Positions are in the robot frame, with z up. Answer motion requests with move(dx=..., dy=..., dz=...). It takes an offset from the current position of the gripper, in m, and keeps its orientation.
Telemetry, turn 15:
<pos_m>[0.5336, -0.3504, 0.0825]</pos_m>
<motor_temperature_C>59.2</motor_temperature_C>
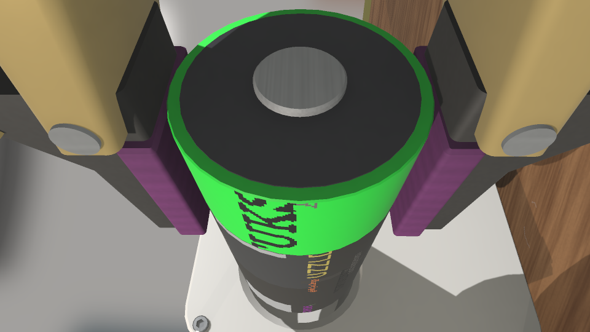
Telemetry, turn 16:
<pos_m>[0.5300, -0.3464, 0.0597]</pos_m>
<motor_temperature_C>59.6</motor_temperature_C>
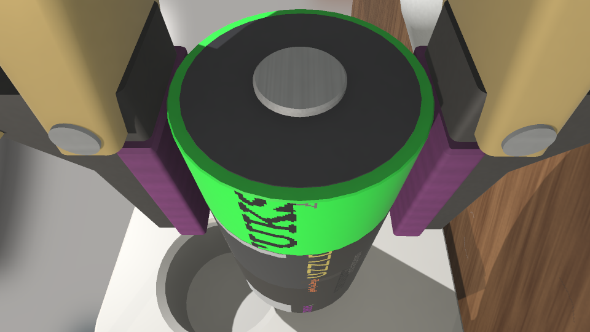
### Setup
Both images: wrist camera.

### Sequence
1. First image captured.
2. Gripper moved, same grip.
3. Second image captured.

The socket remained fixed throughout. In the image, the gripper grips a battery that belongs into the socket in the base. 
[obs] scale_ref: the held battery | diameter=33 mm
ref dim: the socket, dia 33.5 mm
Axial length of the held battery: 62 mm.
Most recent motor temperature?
59.6 C

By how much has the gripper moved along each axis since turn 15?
[-0.0036, 0.0040, -0.0228]

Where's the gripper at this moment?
[0.5300, -0.3464, 0.0597]

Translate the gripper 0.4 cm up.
move(dx=0.0000, dy=0.0000, dz=0.0040)
